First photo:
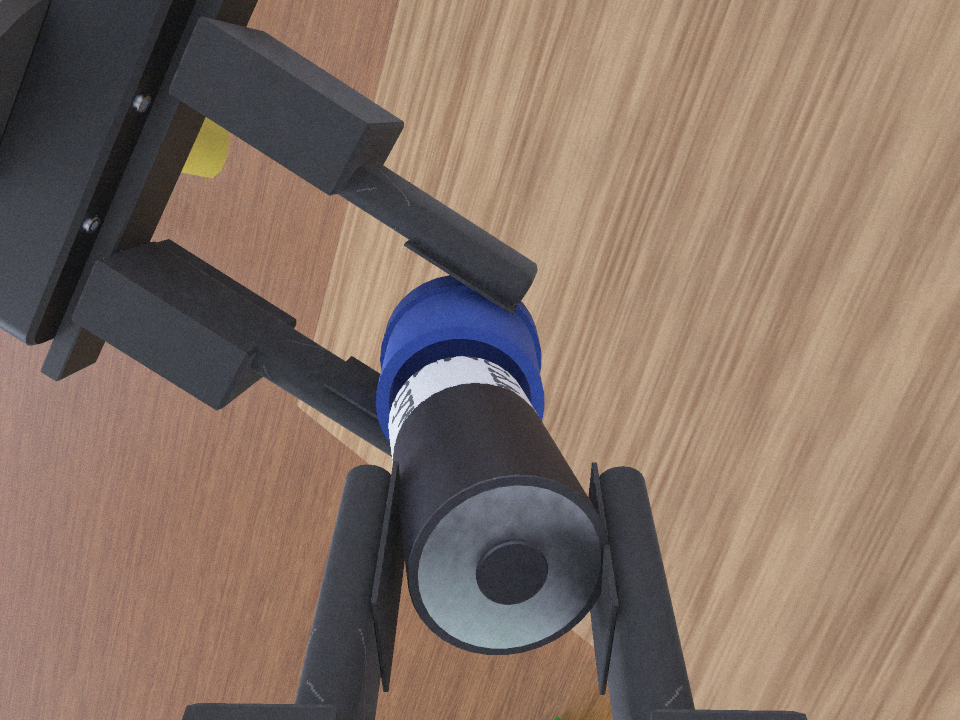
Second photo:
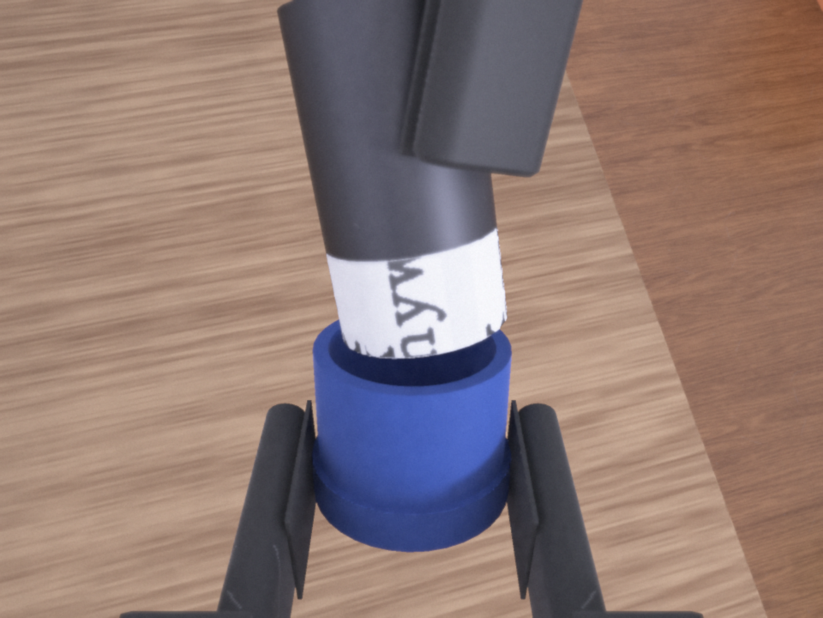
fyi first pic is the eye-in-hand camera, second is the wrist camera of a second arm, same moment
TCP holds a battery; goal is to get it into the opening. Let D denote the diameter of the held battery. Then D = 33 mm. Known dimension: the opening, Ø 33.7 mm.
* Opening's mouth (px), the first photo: x=460, y=405
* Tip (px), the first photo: x=459, y=423
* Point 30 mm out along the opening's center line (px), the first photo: x=459, y=473
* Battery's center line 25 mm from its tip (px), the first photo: x=476, y=470
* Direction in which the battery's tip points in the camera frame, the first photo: [-0.16, -0.31, 0.94]
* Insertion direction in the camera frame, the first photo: [-0.02, -0.40, 0.92]
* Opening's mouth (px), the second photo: x=412, y=344
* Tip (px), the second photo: x=424, y=324
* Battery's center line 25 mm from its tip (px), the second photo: x=405, y=201
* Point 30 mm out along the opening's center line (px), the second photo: x=413, y=197
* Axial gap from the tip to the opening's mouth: 0.004 m
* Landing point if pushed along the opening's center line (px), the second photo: x=424, y=341
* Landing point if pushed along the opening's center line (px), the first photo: x=459, y=415
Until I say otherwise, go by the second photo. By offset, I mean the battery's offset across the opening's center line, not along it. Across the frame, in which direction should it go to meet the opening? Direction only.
left
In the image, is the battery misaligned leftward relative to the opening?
No
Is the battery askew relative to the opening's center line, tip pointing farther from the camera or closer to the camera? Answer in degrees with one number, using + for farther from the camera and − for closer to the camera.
-4
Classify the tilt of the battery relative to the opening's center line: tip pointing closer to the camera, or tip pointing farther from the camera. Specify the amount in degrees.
4° closer
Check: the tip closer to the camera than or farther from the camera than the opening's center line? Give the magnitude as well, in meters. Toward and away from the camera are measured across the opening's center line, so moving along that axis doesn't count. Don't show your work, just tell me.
0.001 m farther
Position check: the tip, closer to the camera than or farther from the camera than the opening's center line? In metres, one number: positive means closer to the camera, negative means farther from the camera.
-0.001
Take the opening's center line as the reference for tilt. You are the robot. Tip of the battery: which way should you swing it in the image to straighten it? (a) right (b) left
b
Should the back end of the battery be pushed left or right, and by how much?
Right, 9°
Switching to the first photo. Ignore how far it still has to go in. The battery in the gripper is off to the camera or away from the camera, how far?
Away from the camera, 3 mm.
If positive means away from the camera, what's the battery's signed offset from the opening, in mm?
+3 mm
